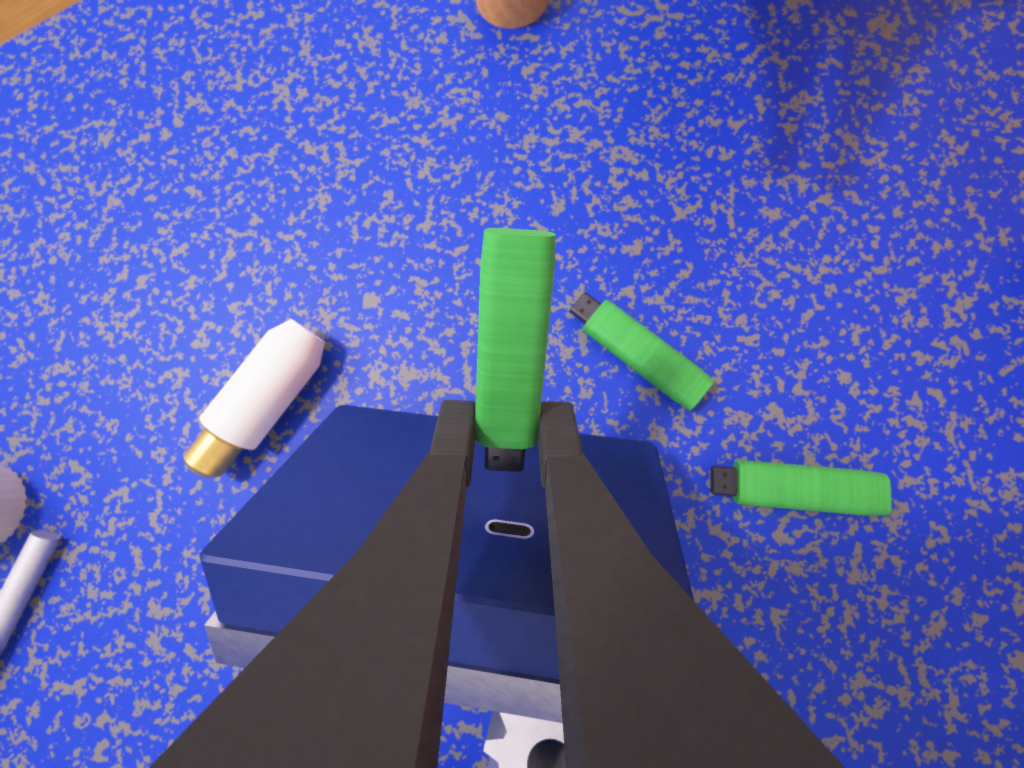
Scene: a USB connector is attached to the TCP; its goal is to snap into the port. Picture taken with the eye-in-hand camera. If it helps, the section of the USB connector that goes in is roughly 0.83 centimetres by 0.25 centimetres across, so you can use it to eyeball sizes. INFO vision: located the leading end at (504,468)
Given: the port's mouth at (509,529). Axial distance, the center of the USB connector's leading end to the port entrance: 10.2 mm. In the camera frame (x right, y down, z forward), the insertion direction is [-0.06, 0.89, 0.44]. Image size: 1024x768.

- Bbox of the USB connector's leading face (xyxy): [484, 464, 523, 472]
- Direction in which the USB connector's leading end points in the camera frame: [-0.06, 0.89, 0.44]
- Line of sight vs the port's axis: 47°
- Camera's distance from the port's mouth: 10.7 cm
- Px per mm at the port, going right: 4.8
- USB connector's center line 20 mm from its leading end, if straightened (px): (509,383)
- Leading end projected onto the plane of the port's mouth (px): (501,506)
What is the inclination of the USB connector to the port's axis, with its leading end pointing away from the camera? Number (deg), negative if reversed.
0
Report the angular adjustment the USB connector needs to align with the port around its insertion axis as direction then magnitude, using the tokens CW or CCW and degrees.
CW 8
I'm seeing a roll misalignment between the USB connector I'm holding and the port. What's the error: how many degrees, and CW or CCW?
8° CCW
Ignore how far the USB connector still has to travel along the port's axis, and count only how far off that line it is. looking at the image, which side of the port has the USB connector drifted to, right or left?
left
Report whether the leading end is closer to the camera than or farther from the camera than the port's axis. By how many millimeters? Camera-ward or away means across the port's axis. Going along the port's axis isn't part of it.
6.9 mm farther
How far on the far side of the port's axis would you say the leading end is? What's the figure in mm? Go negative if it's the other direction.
6.9
